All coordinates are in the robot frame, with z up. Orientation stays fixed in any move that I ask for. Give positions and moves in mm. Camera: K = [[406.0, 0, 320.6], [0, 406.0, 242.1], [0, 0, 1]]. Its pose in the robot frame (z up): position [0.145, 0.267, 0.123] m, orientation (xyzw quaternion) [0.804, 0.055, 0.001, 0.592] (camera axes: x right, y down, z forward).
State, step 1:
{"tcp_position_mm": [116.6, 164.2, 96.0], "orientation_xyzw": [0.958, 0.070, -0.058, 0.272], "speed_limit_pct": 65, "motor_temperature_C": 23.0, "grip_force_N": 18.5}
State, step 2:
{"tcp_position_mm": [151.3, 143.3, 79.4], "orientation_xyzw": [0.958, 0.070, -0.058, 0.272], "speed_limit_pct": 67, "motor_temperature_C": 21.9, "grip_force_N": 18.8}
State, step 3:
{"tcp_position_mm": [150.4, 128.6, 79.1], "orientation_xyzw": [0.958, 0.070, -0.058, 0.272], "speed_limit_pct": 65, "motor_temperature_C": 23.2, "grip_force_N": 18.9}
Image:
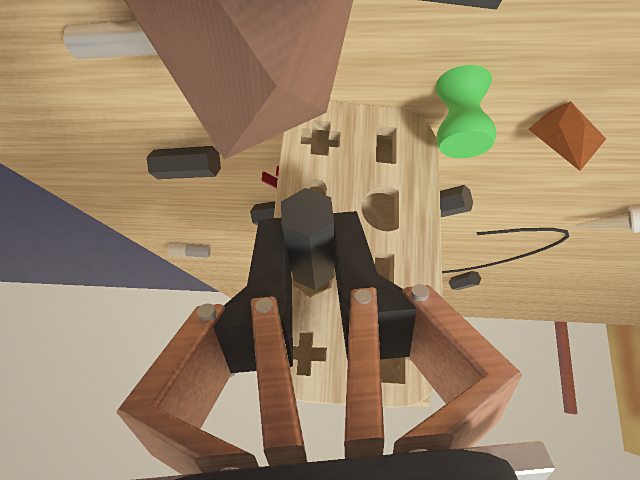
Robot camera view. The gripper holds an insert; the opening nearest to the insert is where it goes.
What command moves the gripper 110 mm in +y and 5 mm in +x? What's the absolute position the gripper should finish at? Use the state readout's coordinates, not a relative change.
[155.4, 238.6, 79.1]
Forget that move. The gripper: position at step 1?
[116.6, 164.2, 96.0]
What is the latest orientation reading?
[0.958, 0.070, -0.058, 0.272]
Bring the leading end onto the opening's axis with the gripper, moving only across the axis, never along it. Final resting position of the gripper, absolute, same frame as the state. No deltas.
[150.0, 128.6, 78.8]
